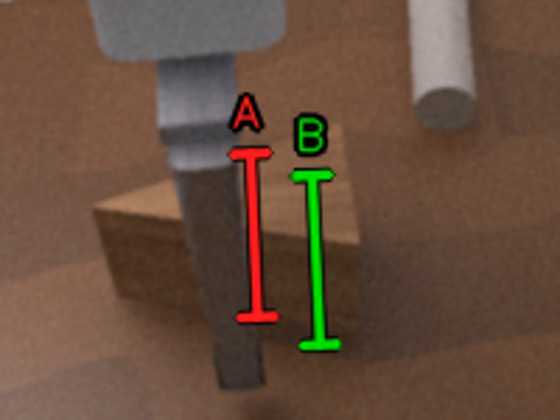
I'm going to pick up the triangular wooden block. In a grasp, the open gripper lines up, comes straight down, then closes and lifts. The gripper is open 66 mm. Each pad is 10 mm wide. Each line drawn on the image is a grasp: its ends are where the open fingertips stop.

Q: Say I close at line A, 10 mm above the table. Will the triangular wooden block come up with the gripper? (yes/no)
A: yes
